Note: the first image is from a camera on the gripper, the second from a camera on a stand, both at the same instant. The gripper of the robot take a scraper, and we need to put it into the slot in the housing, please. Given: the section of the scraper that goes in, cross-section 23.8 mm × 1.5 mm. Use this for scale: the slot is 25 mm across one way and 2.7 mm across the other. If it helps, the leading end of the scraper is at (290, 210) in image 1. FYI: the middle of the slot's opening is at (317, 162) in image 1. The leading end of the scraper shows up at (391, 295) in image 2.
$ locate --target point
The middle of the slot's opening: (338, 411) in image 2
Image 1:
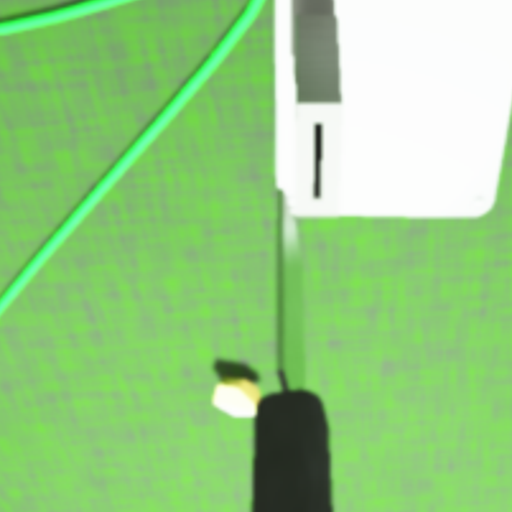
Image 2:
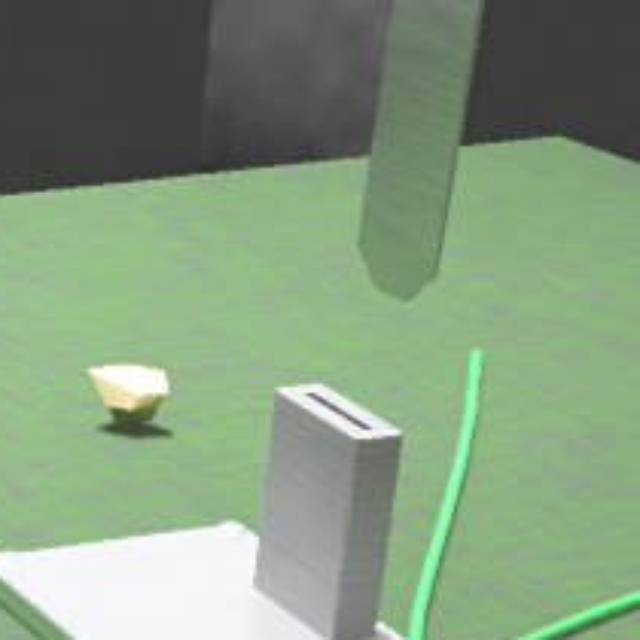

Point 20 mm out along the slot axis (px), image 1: (318, 205)
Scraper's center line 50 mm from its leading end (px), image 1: (291, 337)
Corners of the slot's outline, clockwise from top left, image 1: (313, 121), (323, 121), (321, 200), (312, 200)
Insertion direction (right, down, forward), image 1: [-0.01, -0.74, 0.67]
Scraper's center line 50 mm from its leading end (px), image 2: (426, 75)
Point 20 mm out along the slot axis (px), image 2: (349, 327)
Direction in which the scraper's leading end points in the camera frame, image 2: [-0.09, 0.86, 0.50]
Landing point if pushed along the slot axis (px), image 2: (375, 414)
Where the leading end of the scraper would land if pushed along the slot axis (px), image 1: (291, 148)
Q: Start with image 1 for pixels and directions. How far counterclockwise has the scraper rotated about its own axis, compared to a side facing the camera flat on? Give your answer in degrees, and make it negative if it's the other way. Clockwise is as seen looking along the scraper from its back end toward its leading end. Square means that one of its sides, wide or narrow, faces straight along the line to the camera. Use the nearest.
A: 11.2
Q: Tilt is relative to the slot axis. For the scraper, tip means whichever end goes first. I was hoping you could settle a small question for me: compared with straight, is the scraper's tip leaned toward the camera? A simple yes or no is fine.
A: No
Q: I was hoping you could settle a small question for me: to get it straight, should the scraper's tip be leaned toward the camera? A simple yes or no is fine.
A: Yes
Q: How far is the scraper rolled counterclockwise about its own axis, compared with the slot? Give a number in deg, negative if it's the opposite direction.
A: 11.7
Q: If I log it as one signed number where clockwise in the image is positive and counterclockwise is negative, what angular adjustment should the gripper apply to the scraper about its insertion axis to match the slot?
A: 11.7°
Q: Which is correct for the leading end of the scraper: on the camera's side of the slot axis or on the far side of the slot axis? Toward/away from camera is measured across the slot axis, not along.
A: Camera's side
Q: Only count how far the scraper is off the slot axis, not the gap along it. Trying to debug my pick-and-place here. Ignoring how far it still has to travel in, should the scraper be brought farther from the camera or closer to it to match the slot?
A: Farther
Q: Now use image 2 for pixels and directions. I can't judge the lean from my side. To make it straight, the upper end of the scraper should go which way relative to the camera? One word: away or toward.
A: away
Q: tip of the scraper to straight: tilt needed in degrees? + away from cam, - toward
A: -3.2°
